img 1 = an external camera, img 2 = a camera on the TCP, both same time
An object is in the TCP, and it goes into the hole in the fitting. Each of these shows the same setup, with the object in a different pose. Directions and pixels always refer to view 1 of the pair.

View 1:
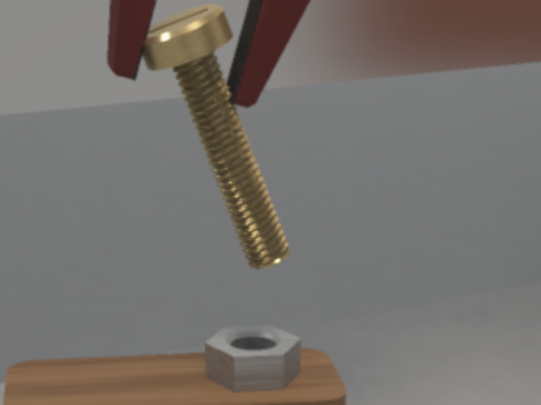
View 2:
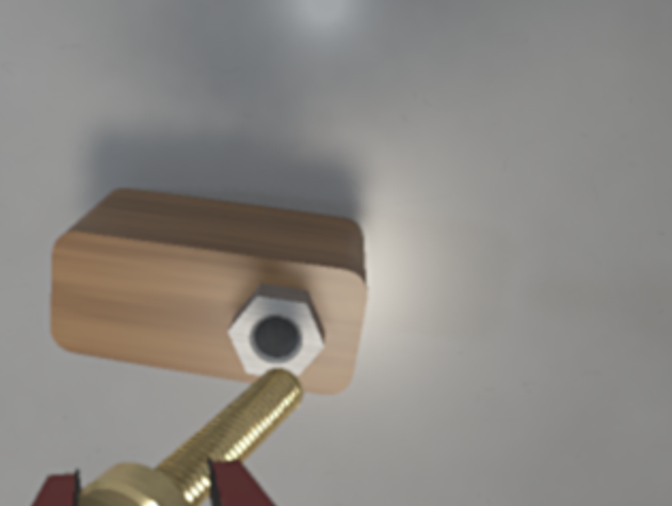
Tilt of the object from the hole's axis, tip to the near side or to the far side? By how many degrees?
far side, 5°
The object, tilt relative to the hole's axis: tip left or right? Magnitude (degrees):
right, 20°
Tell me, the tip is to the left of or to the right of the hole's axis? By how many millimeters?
right, 4.3 mm
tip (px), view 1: (269, 258)
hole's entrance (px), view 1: (253, 340)
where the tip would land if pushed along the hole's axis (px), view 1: (269, 342)
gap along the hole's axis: 23.6 mm

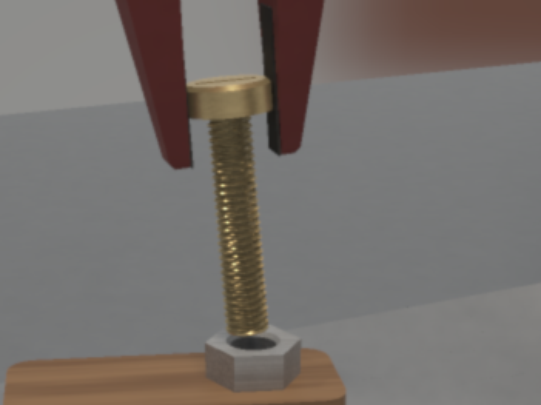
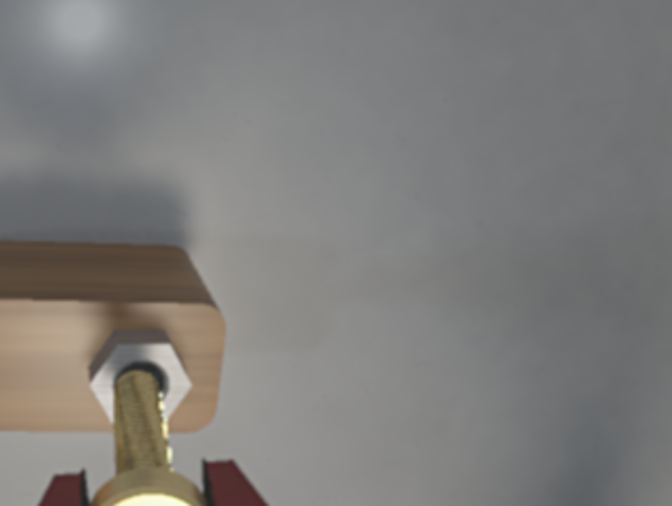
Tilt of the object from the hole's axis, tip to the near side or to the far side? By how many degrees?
near side, 3°
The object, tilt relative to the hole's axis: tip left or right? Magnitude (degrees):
right, 5°
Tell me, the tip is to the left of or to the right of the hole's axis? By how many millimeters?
left, 1.6 mm
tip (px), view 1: (247, 329)
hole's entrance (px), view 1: (253, 340)
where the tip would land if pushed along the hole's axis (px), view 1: (247, 341)
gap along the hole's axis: 3.2 mm
